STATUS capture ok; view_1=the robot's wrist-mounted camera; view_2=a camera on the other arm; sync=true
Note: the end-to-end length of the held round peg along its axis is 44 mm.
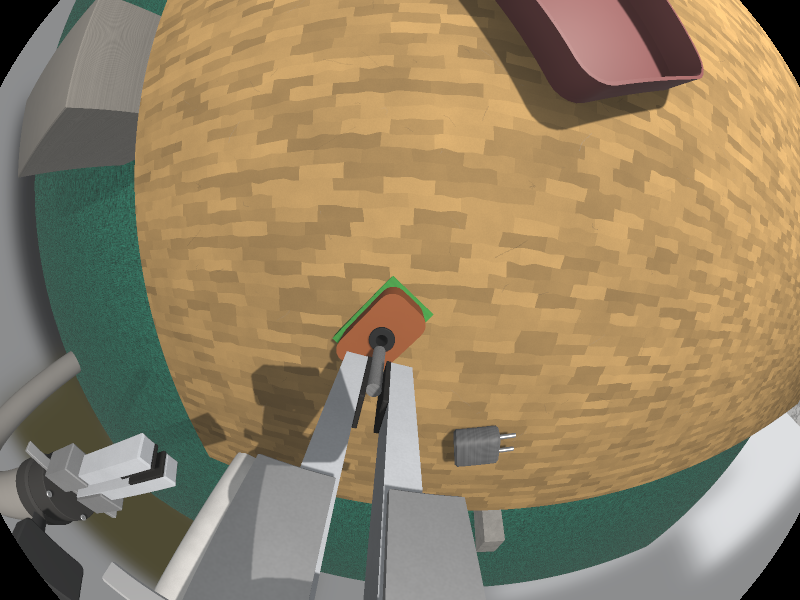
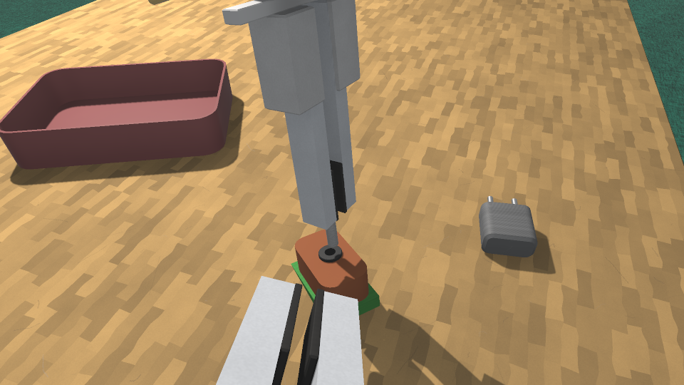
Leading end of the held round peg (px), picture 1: [379, 351]
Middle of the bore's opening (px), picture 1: [381, 340]
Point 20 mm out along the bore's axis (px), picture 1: [379, 354]
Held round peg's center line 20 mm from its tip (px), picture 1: [377, 366]
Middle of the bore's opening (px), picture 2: [330, 251]
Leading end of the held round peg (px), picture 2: [333, 243]
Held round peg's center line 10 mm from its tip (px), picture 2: [331, 231]
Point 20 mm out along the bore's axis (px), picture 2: [326, 228]
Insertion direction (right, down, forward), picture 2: [0.09, 0.84, 0.54]
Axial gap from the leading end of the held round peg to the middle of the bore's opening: 8.4 mm
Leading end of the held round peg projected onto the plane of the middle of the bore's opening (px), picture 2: [334, 253]
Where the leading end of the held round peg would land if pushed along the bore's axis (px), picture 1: [380, 345]

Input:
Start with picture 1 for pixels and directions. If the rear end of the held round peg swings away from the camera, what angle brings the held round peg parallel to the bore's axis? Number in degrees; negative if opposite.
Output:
+1

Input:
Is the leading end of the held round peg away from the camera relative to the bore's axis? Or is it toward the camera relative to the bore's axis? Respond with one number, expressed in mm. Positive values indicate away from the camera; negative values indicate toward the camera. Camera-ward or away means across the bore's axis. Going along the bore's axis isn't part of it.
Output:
+3.5

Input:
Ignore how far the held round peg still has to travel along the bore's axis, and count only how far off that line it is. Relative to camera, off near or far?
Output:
Far

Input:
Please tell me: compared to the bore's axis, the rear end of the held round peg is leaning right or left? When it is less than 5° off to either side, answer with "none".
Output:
none
